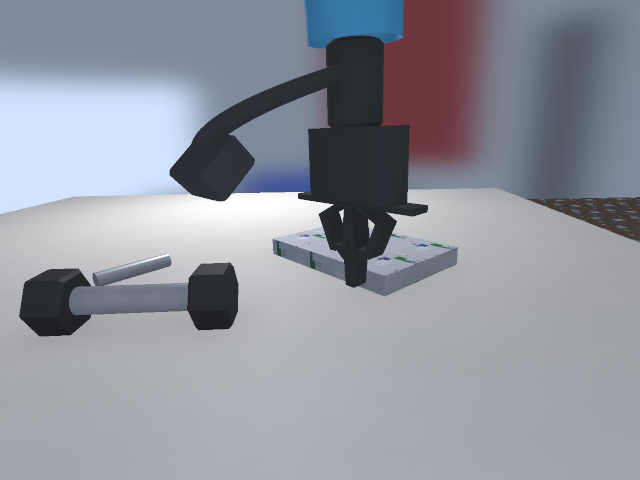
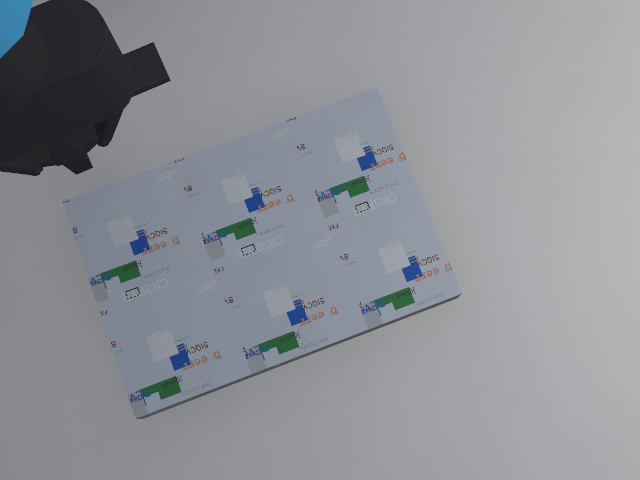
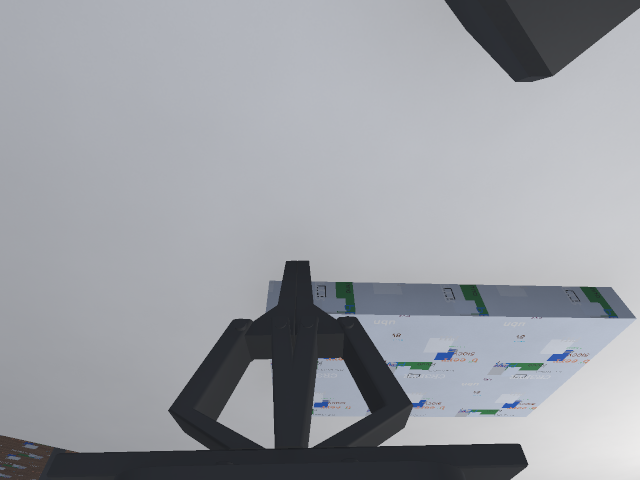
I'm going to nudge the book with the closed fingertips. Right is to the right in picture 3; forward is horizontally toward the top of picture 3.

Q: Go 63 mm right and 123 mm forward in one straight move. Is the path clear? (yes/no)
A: no
